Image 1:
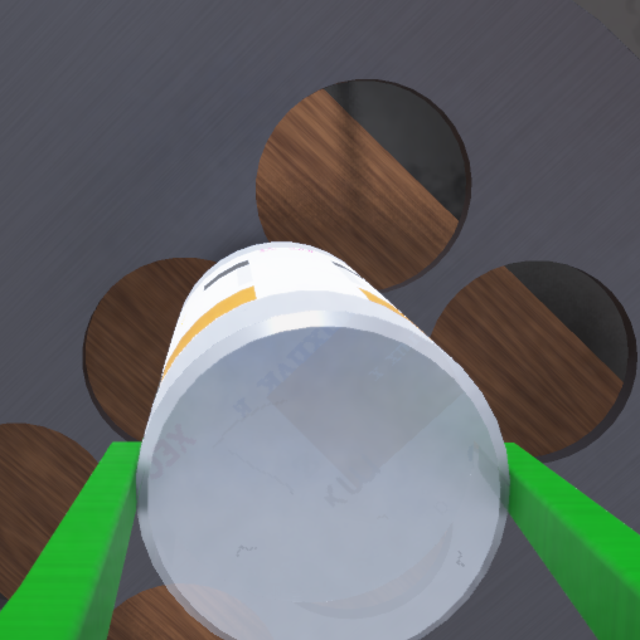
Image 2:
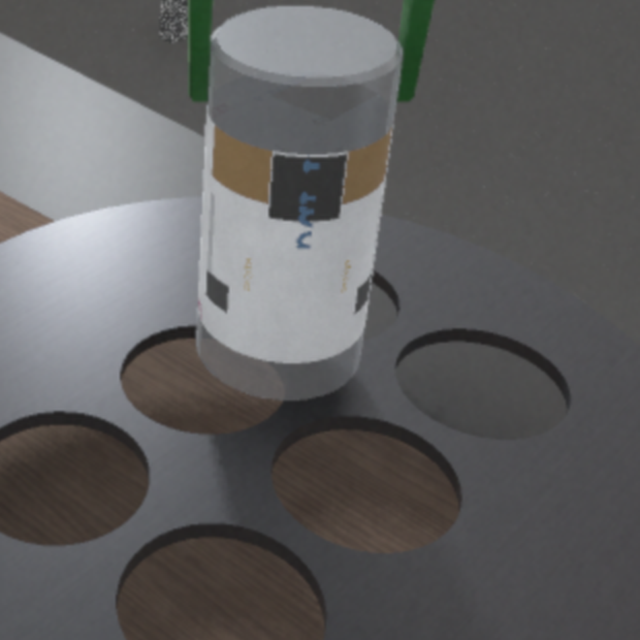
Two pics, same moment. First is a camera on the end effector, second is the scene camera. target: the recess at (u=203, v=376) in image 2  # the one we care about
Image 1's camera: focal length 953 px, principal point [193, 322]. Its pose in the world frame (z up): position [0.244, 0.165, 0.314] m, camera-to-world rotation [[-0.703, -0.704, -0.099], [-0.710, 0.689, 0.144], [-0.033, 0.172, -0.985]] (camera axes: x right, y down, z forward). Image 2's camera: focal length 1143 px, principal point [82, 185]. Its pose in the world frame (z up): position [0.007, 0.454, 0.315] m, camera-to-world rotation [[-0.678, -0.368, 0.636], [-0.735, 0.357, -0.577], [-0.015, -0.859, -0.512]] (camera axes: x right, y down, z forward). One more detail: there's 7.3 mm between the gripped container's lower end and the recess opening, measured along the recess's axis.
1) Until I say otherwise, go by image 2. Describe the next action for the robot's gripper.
Move the gripped container 25.2 mm left and 9.3 mm towards the camera. Then guide it straight in.
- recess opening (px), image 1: [185, 360]
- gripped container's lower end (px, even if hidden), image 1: [279, 345]
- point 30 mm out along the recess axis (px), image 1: [180, 385]
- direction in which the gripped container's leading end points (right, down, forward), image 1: [0.03, -0.17, 0.98]
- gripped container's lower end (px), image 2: [277, 350]
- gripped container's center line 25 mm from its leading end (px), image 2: [282, 293]
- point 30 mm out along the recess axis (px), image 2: [206, 308]
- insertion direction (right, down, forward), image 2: [0.01, 0.86, 0.51]
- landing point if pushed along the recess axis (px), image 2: [275, 366]
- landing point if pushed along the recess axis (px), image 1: [278, 340]
